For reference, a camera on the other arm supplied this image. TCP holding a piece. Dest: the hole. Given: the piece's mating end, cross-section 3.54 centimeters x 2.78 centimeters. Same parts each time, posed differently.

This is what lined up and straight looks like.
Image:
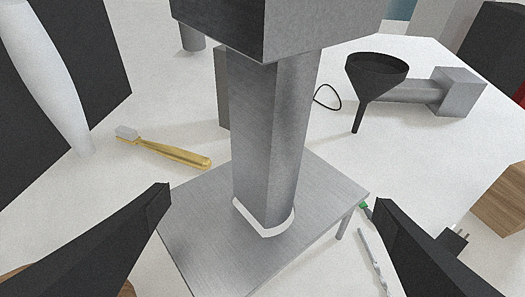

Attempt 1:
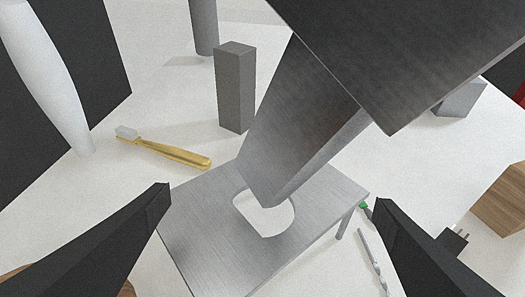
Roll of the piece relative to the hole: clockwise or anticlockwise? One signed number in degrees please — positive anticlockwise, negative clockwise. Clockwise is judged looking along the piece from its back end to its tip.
0.0
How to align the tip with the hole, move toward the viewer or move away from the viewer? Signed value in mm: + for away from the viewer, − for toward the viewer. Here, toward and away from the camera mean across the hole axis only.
-6
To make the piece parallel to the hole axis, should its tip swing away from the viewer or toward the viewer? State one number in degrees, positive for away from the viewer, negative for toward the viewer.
-18.2
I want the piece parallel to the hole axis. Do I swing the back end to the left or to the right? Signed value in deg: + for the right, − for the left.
-15.7
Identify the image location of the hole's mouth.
(261,207)
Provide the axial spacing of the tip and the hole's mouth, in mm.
18 mm

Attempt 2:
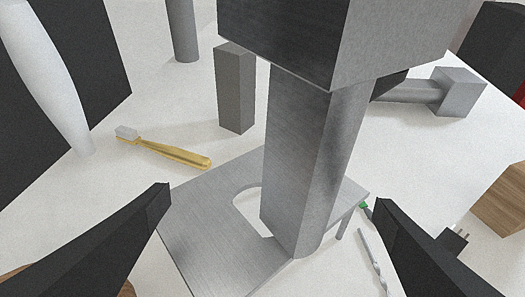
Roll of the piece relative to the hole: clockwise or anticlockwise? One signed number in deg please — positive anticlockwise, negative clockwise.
-4.3
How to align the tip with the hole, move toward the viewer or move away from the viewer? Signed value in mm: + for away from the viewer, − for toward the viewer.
13
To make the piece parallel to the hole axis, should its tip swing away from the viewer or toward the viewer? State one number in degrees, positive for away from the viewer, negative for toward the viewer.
2.6
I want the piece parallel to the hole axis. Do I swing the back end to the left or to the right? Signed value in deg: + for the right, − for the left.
-0.4
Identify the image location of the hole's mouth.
(261,207)
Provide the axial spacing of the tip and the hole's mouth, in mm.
1 mm

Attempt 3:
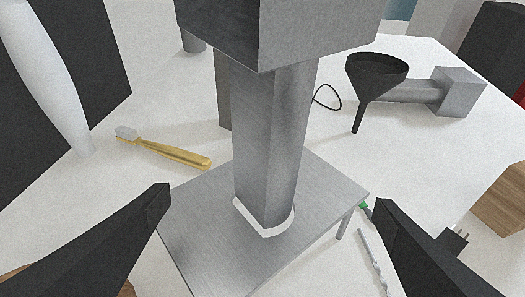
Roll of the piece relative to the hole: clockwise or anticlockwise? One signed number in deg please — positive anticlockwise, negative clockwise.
-2.1
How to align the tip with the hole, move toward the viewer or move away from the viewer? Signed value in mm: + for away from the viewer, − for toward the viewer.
-2
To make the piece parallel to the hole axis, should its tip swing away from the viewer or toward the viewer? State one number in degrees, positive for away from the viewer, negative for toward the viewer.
0.0
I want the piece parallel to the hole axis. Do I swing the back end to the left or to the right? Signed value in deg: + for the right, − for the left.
0.0
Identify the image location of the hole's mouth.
(261,207)
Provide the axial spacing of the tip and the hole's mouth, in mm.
0 mm

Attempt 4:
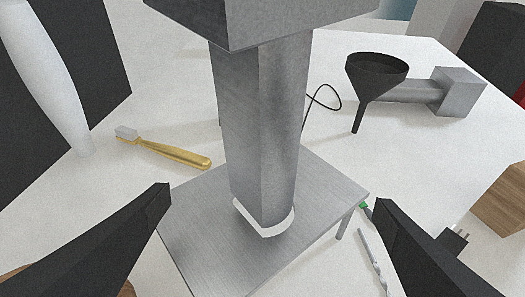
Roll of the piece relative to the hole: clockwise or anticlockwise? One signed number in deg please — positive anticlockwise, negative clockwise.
-1.4
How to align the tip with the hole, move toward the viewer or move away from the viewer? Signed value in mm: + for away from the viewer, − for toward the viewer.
4
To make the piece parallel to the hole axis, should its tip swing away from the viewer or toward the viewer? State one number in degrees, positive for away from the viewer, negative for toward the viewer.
-2.7
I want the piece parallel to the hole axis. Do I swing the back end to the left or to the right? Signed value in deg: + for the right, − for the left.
2.8
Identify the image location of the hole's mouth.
(261,207)
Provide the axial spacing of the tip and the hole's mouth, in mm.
11 mm
